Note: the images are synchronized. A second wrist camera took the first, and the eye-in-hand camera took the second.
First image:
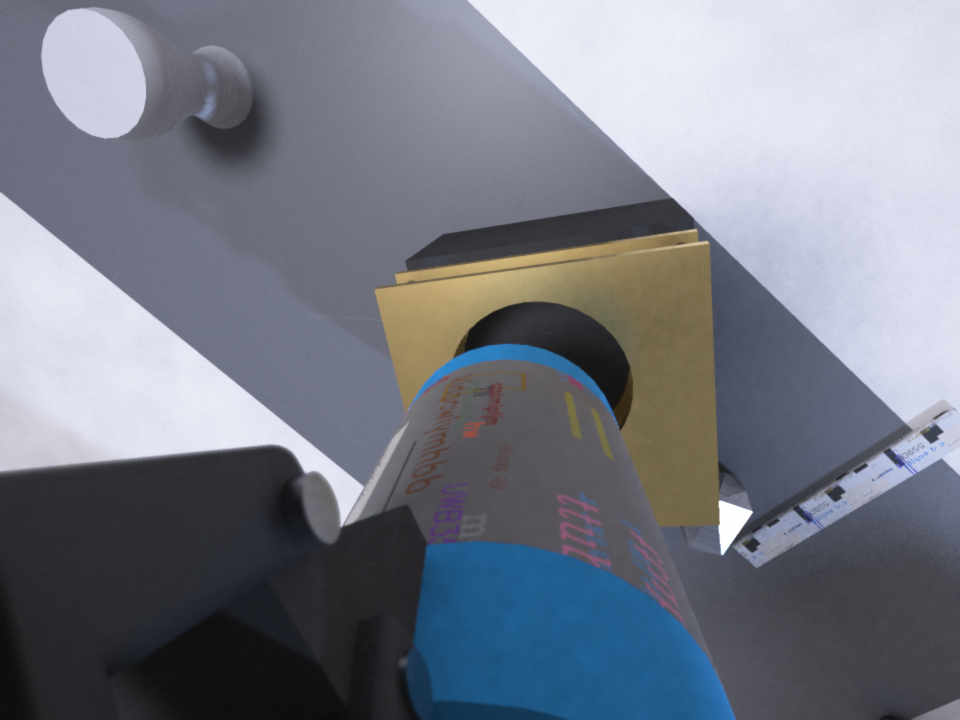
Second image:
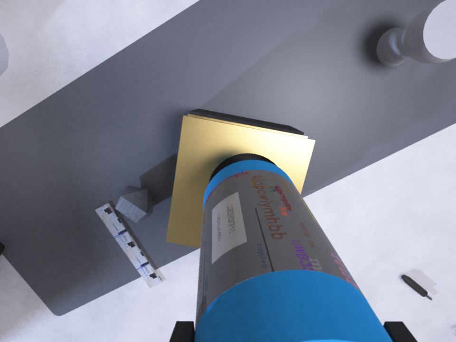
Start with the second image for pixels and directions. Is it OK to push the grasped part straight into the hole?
Not yet. Tilt the grasped part's back end 2.6° left and 8.7° closer to the camera, pivoting on its leading end. Shift the grasped part 1 mm left and 5 mm farther from the camera. Then guide it straight in.
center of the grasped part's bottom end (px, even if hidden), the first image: (509, 444)
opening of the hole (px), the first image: (538, 389)
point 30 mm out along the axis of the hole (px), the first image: (528, 433)
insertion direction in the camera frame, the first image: [0.19, -0.38, 0.91]
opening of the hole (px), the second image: (246, 191)
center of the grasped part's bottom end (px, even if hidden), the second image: (249, 201)
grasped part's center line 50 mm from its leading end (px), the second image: (262, 252)
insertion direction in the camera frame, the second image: [0.02, -0.26, 0.97]
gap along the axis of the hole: 34 mm
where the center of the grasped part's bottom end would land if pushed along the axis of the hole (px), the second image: (247, 185)
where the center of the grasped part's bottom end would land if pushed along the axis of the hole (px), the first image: (523, 393)
